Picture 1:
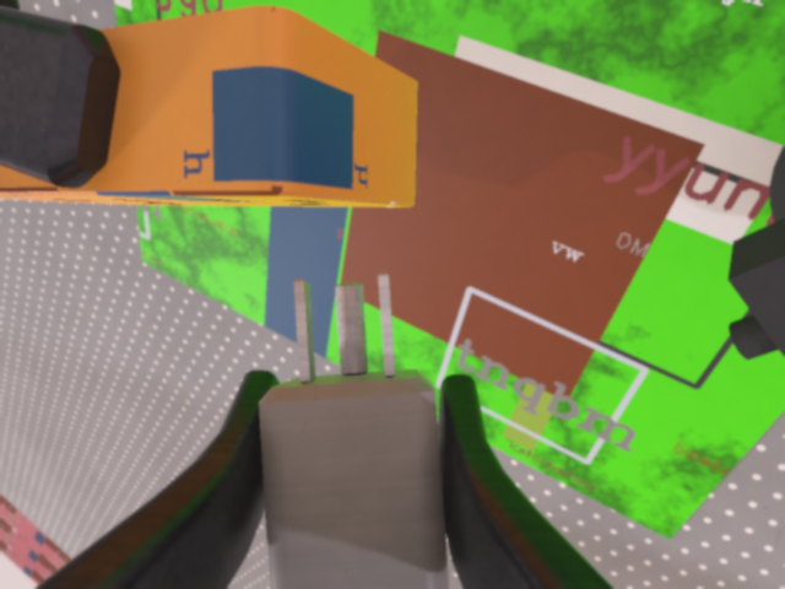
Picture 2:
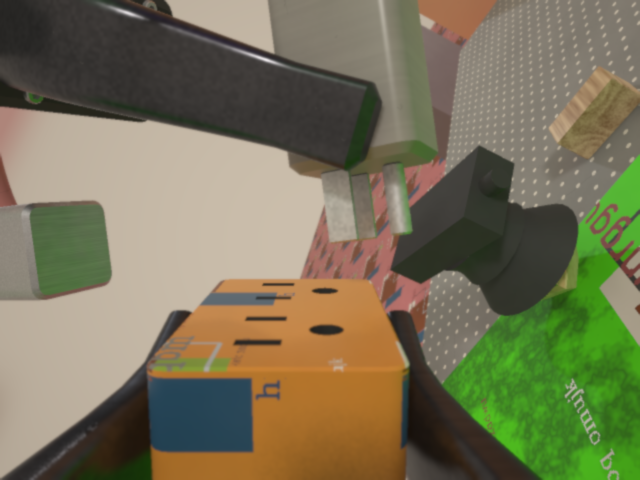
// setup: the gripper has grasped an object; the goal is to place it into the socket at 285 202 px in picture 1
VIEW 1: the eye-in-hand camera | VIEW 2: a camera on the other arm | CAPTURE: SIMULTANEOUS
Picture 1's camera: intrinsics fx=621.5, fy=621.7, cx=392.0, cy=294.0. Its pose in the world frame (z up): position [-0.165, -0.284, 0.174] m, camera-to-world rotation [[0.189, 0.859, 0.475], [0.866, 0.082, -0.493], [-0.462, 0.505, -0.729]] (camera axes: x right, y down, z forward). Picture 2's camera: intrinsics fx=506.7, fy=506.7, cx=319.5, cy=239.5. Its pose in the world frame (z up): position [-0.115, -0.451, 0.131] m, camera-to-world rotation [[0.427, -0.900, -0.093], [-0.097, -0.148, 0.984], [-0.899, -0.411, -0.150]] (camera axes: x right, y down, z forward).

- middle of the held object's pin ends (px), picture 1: (345, 280)
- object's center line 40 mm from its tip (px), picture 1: (362, 530)
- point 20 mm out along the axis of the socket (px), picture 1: (285, 347)
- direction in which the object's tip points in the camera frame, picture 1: [-0.07, -1.00, 0.07]
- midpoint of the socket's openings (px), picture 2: (298, 290)
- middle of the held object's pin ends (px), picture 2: (376, 238)
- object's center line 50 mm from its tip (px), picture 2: (347, 17)
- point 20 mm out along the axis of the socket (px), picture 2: (298, 202)
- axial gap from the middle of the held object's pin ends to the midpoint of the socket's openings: 12.0 mm
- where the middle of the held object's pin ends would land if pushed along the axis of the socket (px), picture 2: (375, 290)
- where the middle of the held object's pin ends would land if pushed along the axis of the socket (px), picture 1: (346, 206)
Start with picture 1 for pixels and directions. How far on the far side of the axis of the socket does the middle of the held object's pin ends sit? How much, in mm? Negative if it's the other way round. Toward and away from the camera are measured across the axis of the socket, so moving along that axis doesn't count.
14.8
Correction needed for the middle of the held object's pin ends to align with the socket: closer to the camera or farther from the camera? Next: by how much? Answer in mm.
closer, 14.8 mm
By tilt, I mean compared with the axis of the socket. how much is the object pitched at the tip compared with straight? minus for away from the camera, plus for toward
-11°
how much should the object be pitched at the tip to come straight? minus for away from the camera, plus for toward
+11°
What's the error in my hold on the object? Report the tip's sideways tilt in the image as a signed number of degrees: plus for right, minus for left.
-4°
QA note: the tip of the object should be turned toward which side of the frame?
Right
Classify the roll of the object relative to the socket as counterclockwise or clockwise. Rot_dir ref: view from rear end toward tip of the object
clockwise
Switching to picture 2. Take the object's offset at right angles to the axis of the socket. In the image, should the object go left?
Yes
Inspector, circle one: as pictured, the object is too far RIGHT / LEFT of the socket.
Right
